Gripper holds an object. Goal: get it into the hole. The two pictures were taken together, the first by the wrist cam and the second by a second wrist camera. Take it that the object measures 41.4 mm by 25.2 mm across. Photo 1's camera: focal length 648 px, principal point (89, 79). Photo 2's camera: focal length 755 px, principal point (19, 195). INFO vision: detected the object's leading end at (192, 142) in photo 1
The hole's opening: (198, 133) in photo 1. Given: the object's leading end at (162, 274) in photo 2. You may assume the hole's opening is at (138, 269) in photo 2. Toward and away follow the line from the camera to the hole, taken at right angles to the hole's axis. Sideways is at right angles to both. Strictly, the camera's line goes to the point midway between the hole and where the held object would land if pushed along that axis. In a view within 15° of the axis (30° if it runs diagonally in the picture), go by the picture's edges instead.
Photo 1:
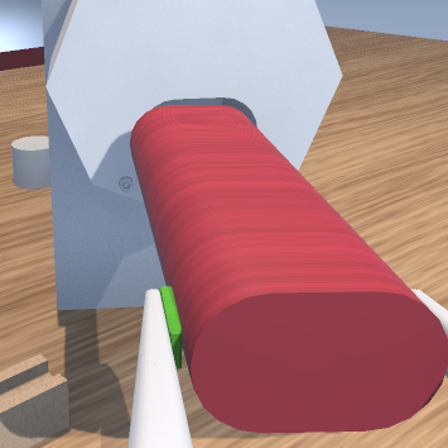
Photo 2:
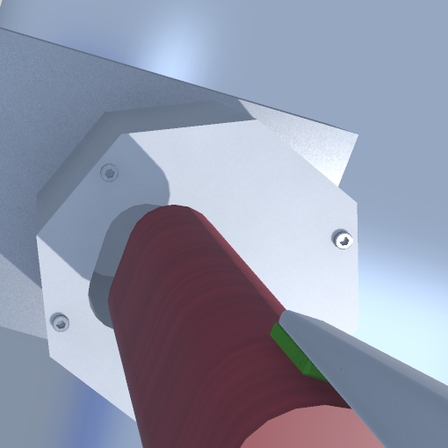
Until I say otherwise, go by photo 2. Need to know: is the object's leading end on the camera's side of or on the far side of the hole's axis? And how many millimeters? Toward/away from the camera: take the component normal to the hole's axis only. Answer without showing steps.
Camera's side, 2.2 mm
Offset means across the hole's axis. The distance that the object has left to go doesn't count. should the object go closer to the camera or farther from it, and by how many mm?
farther from the camera, 2.2 mm
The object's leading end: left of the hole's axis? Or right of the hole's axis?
Right
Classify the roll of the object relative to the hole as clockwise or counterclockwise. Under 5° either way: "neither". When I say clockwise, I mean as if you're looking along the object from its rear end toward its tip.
neither
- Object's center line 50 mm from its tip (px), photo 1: (228, 204)
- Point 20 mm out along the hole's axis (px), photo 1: (210, 152)
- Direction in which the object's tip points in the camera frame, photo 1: [-0.03, -0.22, 0.98]
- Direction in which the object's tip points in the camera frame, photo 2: [0.02, -0.22, 0.97]
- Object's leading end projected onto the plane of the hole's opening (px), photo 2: (152, 255)
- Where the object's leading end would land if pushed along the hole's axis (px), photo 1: (183, 126)
